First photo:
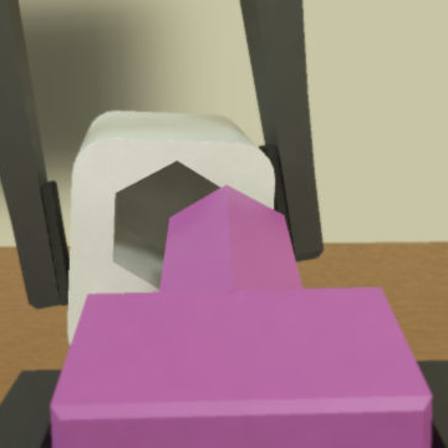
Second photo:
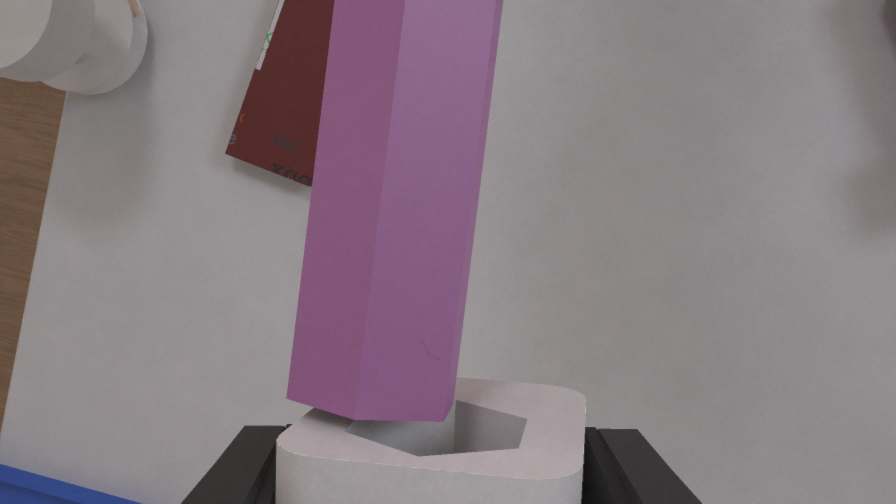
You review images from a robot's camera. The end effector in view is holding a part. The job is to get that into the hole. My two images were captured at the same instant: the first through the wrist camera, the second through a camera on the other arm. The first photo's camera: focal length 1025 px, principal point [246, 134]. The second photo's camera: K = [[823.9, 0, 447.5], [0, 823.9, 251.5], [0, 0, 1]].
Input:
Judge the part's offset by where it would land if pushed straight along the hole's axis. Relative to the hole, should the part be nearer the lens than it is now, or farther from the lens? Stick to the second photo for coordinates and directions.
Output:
Nearer
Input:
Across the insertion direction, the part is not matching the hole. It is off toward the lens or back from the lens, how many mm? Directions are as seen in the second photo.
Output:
Back from the lens, 5.4 mm.
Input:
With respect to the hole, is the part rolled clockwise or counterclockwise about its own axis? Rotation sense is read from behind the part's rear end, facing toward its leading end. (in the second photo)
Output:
counterclockwise
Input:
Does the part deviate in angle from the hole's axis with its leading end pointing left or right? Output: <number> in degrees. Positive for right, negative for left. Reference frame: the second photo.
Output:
-5
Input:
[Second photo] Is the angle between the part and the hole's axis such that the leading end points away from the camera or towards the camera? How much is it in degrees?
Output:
towards, 4°
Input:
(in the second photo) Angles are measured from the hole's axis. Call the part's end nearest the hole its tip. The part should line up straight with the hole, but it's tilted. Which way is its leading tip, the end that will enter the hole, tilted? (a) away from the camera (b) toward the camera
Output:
b
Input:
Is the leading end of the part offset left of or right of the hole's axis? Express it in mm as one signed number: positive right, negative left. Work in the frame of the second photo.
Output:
-9.5
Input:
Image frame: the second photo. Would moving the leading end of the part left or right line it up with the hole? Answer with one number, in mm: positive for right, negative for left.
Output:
9.5
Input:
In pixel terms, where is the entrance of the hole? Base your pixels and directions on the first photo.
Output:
[174, 229]
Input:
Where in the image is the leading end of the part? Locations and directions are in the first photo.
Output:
[227, 248]
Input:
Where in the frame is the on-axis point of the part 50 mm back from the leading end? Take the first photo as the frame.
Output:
[232, 352]
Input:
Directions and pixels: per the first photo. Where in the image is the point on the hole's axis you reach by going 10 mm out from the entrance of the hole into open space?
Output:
[176, 240]
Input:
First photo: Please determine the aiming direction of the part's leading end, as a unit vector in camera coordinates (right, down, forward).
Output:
[-0.03, -0.20, 0.98]
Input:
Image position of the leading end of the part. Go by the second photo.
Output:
[373, 401]
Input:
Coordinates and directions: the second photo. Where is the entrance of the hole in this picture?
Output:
[439, 424]
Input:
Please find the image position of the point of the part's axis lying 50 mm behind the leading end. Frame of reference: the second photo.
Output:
[415, 59]
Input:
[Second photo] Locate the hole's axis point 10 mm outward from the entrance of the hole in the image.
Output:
[442, 354]
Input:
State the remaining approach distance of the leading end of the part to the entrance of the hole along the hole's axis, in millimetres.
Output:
1.5 mm
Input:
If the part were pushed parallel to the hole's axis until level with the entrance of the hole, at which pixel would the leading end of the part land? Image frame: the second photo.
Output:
[372, 412]
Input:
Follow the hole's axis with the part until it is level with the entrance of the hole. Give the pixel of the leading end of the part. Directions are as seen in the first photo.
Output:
[226, 246]
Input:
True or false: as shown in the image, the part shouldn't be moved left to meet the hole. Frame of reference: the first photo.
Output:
False
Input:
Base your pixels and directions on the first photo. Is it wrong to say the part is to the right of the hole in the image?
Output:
No
